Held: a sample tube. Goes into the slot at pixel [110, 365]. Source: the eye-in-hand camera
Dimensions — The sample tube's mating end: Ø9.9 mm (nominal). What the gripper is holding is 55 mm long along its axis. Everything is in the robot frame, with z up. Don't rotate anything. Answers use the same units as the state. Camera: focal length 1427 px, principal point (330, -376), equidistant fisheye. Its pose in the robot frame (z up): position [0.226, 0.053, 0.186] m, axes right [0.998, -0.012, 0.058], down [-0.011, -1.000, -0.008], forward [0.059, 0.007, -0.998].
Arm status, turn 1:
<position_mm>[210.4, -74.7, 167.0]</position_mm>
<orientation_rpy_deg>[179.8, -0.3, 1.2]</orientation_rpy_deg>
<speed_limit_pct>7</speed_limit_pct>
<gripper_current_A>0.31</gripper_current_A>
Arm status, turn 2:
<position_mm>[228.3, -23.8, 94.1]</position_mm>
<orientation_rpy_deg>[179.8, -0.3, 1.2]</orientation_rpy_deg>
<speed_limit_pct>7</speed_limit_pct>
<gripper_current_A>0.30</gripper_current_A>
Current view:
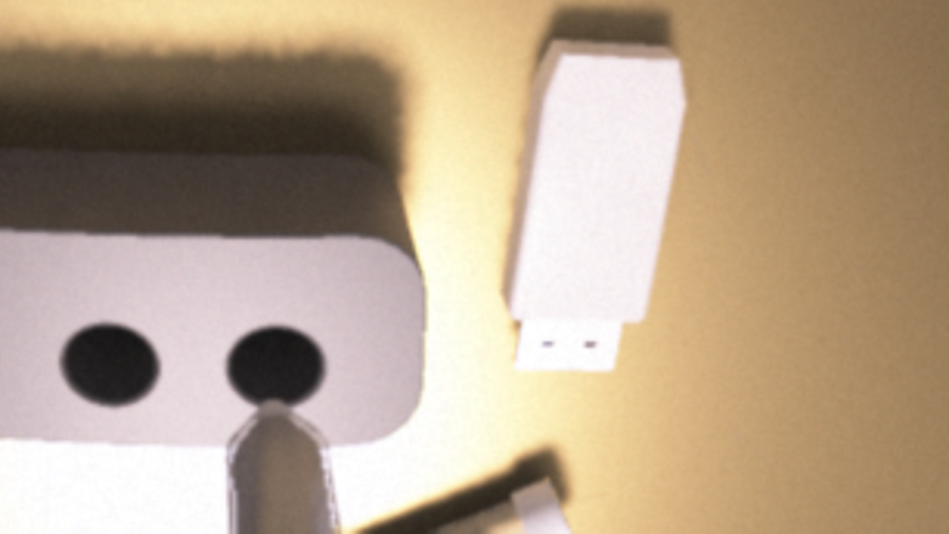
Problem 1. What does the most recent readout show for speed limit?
7%

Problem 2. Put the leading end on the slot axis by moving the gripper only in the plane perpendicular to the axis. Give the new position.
[208.8, -36.7, 94.1]

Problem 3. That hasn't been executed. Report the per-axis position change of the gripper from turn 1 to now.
[17.9, 50.9, -72.9]
